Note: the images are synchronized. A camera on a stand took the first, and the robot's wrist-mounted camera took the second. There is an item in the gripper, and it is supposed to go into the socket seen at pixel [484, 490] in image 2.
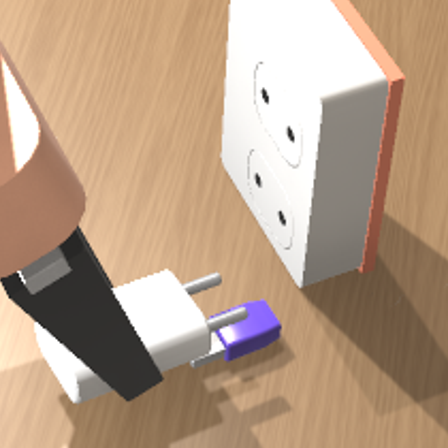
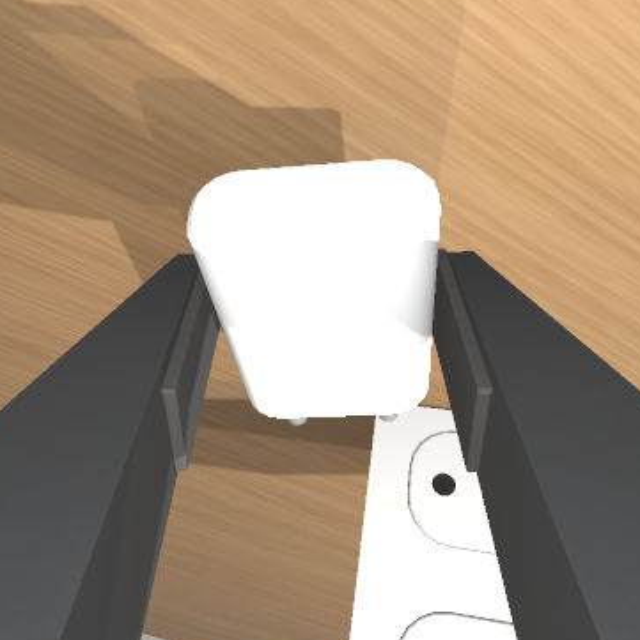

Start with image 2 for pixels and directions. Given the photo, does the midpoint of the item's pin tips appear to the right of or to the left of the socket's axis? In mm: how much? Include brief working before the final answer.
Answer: Tip at [342, 415], socket at [484, 490]
Gap along the axis ≈ 29.9 mm
Pushed straight in, it lands at [345, 470]
Its miss has a component of 140.6 px left
Scale that way ≈ 4.25 px/mm
Offset = 140.6 / 4.25 = 33.1 mm
Answer: Left, 33.1 mm
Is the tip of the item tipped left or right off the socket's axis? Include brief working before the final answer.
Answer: Tip at [342, 415]
50 mm back along its center line: [320, 268]
If it were straight, that would be at [334, 266]
The difference has a component of 13.1 px left
At about 6.47 px/mm, that's 13.1 / 6.47 = 2.0 mm
Its rear end leans asin(2.0 / 50) = 2° that way, so its tip points right
Answer: Right
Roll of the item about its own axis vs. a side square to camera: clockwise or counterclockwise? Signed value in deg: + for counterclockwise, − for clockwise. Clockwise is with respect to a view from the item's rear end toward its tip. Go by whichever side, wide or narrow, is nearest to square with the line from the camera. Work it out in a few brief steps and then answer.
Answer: Across its tip, its midline runs from [288, 417] to [398, 412]
Square to the camera, that would run from [288, 422] to [397, 407]
So it's rolled about 7° clockwise
Answer: -7
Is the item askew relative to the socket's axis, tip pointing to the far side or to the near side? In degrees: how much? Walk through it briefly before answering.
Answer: Tip at [342, 415]
50 mm back along its center line: [320, 268]
If it were straight, that would be at [334, 266]
The difference has a component of 3.9 px to the near side
At about 5.23 px/mm, that's 3.9 / 5.23 = 0.7 mm
Its rear end leans asin(0.7 / 50) = 1° that way, so its tip points to the far side
Answer: Far side, 1°
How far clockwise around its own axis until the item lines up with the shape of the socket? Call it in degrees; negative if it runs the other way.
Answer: 9
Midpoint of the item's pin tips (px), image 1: [232, 294]
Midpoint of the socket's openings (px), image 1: [270, 199]
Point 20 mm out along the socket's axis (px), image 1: [217, 216]
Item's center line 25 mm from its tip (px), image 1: [165, 319]
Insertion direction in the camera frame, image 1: [0.91, -0.29, 0.30]
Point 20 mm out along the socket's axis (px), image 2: [497, 456]
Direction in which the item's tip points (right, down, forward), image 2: [0.12, 0.61, 0.78]
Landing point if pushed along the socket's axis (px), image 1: [312, 267]
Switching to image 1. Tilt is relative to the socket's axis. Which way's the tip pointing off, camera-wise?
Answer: Away from the camera.
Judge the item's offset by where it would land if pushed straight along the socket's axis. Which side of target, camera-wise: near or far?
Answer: Near.
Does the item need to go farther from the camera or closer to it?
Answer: Farther from the camera, by 19.6 mm.
